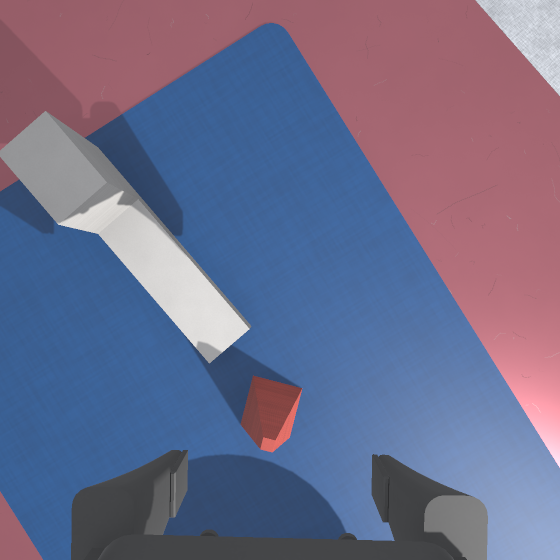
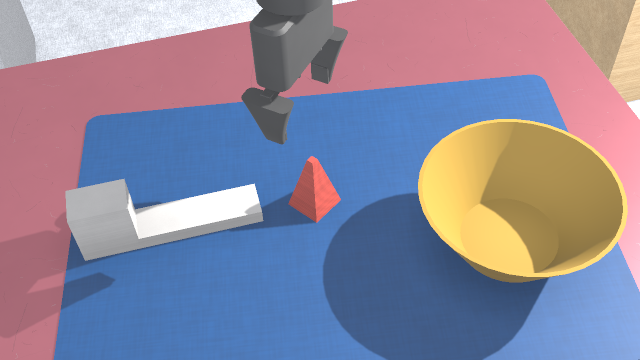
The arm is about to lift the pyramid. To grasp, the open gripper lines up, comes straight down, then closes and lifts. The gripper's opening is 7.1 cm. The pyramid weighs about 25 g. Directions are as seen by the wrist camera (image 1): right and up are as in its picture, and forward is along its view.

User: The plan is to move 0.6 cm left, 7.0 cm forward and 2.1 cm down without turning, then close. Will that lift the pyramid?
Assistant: Yes.
